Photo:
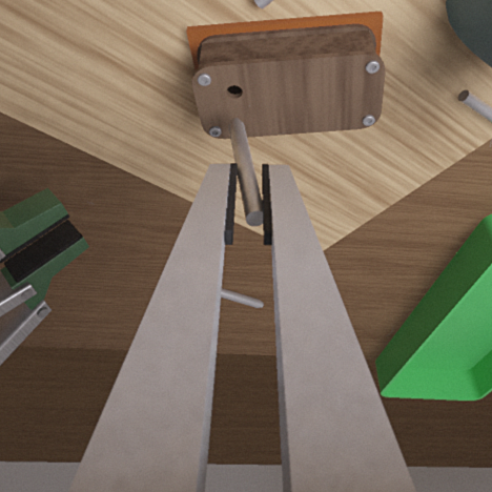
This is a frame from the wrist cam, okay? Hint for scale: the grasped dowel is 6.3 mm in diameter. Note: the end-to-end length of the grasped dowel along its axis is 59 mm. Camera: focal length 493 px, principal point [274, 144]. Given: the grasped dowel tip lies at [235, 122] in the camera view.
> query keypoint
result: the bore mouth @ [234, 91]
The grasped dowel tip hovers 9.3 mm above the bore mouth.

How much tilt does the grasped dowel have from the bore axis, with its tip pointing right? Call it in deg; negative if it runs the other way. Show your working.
Tip at [235, 122]
50 mm back along its center line: [251, 199]
If it were straight, that would be at [230, 220]
The difference has a component of 20.1 px right
At about 3.06 px/mm, that's 20.1 / 3.06 = 6.6 mm
Its rear end leans asin(6.6 / 50) = 8° that way, so its tip points left
So: -8

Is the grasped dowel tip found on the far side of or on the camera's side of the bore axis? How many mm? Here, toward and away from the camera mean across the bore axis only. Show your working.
Tip at [235, 122], bore at [234, 91]
Gap along the axis ≈ 9.3 mm
Pushed straight in, it lands at [236, 107]
Its miss has a component of 15.6 px away from the camera
Scale that way ≈ 1.91 px/mm
Offset = 15.6 / 1.91 = 8.2 mm
So: Far side, 8.2 mm

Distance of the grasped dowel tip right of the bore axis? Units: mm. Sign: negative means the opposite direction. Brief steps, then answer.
Tip at [235, 122], bore at [234, 91]
Gap along the axis ≈ 9.3 mm
Pushed straight in, it lands at [236, 107]
Its miss has a component of 2.3 px right
Scale that way ≈ 2.43 px/mm
Offset = 2.3 / 2.43 = 0.9 mm
So: 0.9

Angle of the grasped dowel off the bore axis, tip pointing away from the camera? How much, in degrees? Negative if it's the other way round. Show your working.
If it were straight, the grasped dowel would be seen about 41° from end-on
It's seen about 31° from end-on
Its rear end leans 41 - 31 = 10° towards the camera, so its tip points away from the camera
So: 10
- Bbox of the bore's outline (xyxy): [226, 85, 242, 98]
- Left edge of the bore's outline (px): [226, 91]
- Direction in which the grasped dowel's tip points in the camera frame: [-0.17, -0.54, 0.82]
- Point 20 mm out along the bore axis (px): [232, 124]
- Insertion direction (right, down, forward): [-0.02, -0.69, 0.73]
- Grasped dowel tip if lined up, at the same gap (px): [233, 106]
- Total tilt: 13°
